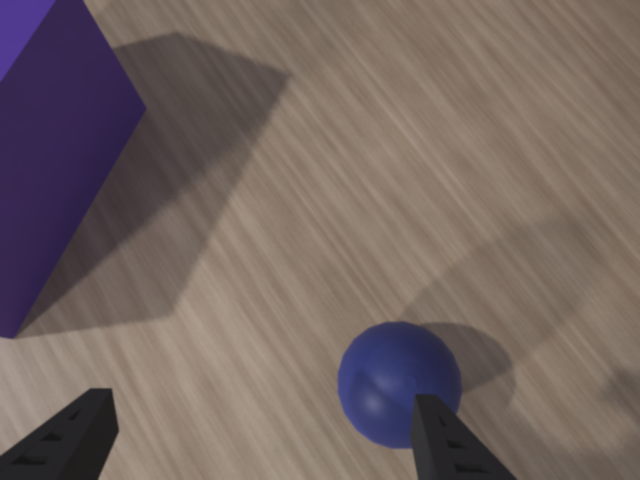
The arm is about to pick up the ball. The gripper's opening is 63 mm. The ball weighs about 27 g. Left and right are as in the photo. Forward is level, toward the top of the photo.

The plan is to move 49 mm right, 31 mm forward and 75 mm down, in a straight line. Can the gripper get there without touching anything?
Yes.

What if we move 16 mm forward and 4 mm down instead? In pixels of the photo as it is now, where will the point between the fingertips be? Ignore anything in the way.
[269, 337]

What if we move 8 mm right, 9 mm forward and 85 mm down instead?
[307, 376]

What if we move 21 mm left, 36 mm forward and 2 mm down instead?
[181, 251]
